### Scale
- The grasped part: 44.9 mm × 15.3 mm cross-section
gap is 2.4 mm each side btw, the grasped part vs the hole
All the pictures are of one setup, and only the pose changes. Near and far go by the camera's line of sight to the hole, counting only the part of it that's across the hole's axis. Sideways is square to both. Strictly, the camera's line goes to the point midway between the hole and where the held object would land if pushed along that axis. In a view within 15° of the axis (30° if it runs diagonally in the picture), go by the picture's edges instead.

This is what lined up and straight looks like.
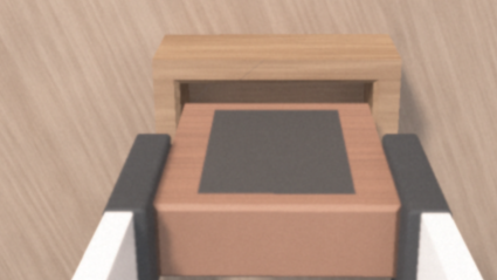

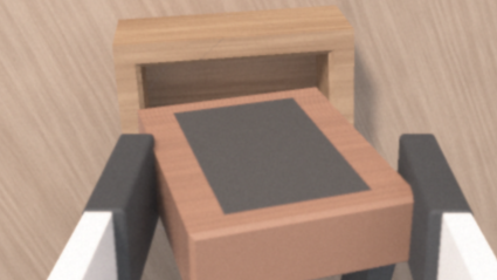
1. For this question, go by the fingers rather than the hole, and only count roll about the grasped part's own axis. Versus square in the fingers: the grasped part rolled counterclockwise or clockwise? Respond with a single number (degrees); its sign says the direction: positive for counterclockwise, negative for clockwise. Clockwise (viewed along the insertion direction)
-1
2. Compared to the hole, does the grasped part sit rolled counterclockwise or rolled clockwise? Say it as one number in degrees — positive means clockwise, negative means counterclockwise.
+2
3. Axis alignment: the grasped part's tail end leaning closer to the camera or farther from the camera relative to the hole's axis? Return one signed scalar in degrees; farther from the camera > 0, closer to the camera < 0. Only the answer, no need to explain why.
+5
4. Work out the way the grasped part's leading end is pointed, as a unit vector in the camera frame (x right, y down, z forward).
[-0.30, -0.40, 0.87]

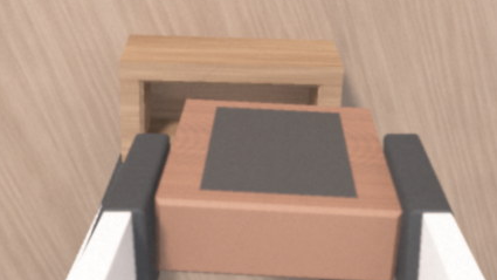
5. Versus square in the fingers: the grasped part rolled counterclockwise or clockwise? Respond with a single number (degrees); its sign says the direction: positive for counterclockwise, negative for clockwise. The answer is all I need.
-3
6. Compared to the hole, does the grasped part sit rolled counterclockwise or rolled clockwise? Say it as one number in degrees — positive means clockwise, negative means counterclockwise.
0
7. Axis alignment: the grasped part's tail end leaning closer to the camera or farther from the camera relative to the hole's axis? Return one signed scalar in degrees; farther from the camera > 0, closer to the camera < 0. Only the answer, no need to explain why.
-3
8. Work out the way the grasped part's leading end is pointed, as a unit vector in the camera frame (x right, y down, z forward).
[0.03, -0.34, 0.94]

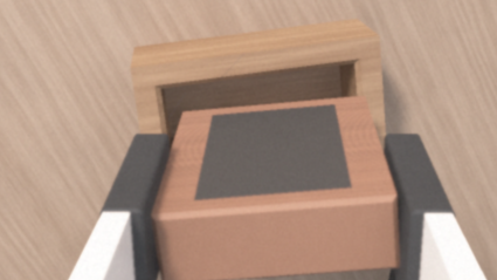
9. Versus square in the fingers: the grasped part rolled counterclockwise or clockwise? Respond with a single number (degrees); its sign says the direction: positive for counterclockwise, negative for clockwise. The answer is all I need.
+5
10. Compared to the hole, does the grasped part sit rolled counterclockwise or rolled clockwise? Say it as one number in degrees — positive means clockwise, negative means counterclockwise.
0
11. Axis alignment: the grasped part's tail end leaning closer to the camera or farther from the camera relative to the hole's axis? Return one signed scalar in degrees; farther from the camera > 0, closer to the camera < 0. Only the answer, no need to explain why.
+1
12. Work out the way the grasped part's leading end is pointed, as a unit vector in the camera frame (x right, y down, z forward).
[0.03, -0.34, 0.94]

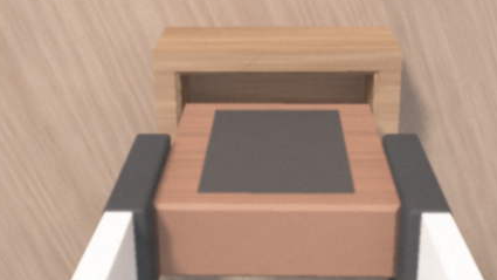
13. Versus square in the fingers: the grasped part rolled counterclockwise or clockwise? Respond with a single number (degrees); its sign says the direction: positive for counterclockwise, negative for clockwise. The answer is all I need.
0
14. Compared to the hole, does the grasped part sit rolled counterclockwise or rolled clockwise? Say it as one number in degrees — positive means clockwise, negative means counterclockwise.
0
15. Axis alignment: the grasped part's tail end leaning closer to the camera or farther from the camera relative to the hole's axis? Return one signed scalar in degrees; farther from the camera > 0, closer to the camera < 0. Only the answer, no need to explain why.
0
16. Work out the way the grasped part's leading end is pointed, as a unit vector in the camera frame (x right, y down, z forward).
[0.03, -0.34, 0.94]

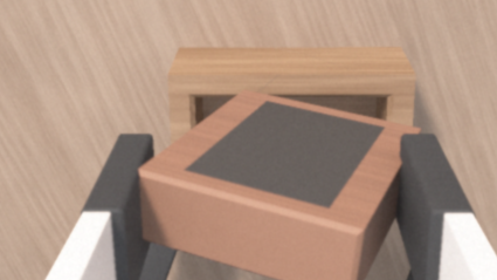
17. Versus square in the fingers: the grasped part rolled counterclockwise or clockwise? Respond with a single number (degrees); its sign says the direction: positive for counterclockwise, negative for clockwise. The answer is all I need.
-6
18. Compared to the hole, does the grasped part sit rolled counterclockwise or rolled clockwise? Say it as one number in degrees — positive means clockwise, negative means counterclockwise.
+6
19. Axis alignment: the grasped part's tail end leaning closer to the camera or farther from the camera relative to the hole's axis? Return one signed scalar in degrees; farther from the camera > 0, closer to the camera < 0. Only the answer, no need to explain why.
-4
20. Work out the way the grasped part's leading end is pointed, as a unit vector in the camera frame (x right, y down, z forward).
[0.38, -0.30, 0.88]

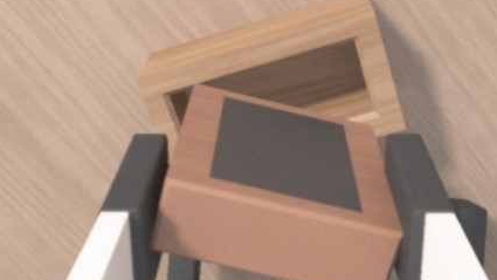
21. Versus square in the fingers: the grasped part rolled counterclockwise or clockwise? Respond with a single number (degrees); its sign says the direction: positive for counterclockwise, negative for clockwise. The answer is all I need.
-14
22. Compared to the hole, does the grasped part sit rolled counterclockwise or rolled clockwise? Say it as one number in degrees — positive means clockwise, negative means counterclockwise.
+31
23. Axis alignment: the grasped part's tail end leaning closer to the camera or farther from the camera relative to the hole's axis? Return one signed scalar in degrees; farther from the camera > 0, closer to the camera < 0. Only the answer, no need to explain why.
0
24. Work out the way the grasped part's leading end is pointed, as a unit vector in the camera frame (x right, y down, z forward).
[0.03, -0.34, 0.94]

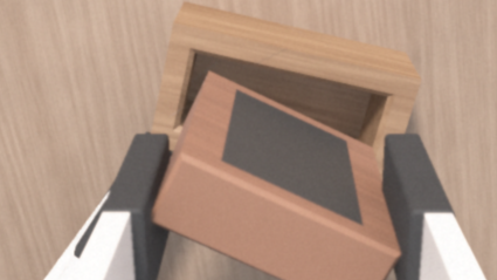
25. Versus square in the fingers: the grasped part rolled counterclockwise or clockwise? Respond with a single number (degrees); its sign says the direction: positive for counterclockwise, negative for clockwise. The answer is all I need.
-26
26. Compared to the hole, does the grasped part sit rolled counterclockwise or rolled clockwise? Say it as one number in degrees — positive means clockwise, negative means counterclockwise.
+13
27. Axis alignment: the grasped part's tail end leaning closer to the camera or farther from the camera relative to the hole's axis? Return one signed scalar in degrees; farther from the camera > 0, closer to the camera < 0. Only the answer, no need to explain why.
-1
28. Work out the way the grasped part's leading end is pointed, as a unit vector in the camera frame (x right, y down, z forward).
[0.04, -0.31, 0.95]
